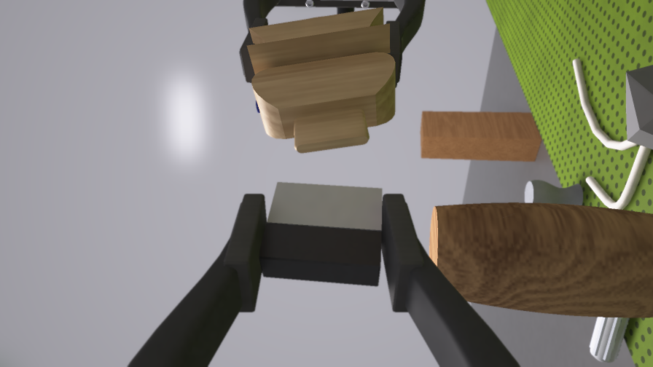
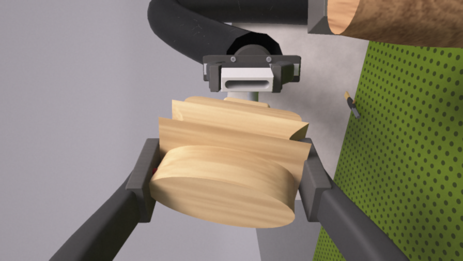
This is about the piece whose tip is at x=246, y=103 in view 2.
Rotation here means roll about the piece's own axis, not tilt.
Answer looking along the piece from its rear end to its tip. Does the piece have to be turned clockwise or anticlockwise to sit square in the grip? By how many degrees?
6 degrees anticlockwise
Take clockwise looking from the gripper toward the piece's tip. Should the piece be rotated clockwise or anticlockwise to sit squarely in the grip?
anticlockwise
